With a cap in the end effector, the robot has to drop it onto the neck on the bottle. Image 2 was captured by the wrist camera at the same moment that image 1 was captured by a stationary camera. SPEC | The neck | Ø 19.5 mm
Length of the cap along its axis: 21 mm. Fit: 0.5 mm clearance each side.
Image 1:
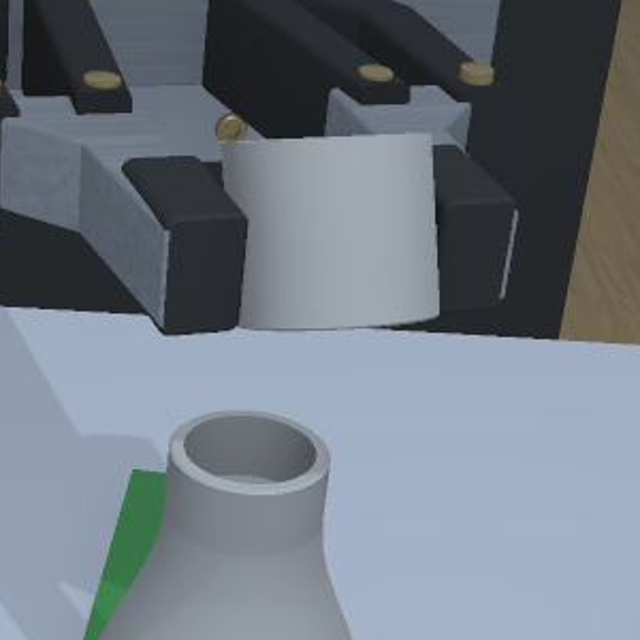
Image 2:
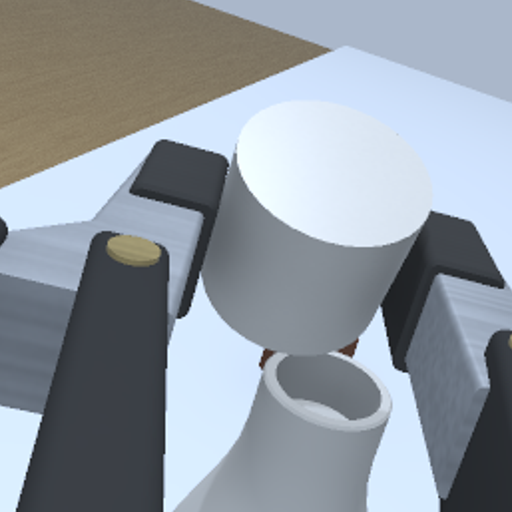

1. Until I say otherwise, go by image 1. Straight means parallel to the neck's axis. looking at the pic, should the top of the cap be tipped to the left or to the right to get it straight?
right
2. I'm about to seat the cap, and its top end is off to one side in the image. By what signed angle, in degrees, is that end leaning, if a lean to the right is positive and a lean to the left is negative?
-10°
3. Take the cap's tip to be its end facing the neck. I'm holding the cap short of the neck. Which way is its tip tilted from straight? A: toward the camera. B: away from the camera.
A
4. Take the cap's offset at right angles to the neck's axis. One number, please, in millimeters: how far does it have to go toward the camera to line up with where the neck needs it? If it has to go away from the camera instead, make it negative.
+5.9 mm
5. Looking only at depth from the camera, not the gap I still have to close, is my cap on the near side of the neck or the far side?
It's on the far side.
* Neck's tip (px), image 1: [250, 449]
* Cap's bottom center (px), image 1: [337, 320]
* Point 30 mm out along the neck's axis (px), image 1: [273, 221]
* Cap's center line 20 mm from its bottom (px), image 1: [327, 149]
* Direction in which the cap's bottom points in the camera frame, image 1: [0.04, 0.98, 0.19]
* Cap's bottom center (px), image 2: [291, 277]
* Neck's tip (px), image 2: [329, 383]
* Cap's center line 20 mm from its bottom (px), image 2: [333, 175]
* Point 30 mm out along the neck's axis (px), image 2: [393, 196]
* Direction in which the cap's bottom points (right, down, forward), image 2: [-0.31, 0.74, 0.60]
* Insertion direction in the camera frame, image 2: [-0.30, 0.93, 0.23]
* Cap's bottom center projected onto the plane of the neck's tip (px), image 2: [260, 375]
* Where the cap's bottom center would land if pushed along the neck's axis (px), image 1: [323, 432]
